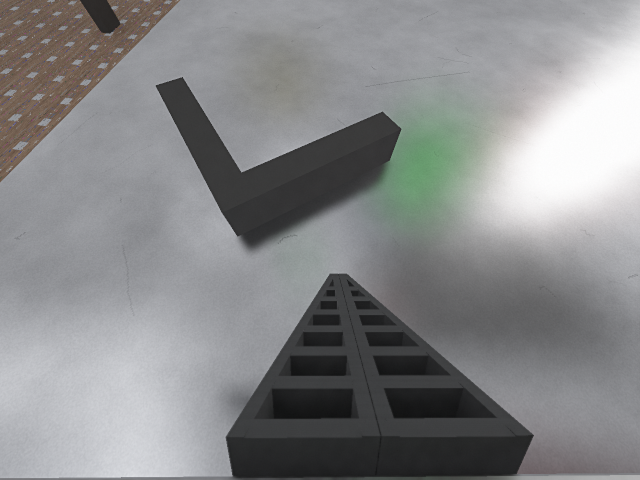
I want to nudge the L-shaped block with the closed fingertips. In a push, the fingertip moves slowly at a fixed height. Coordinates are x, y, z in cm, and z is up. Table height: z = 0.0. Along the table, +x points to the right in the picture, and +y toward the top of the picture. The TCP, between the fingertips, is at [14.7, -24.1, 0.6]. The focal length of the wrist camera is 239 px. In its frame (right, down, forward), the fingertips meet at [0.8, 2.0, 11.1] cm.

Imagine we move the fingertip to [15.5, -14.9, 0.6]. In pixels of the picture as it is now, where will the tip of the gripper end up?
[345, 140]

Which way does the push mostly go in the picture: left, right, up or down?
up

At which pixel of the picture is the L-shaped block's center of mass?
[260, 157]

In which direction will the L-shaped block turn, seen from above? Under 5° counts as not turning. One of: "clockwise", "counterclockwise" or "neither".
counterclockwise

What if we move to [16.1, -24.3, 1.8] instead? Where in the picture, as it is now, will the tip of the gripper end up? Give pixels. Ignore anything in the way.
[375, 279]

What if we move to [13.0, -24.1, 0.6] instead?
[302, 282]

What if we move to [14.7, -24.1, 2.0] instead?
[340, 273]

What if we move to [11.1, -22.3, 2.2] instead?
[258, 232]
